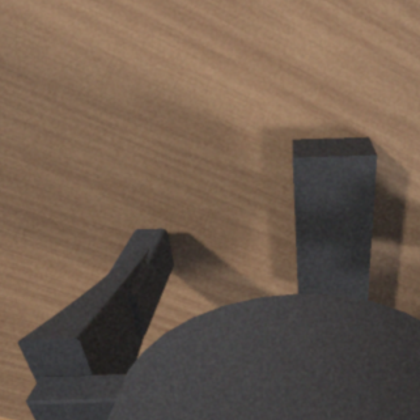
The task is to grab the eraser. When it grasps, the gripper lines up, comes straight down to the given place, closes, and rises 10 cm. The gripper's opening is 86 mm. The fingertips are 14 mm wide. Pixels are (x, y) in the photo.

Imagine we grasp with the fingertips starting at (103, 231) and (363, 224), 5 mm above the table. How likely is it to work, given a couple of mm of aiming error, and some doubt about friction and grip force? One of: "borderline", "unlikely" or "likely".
borderline
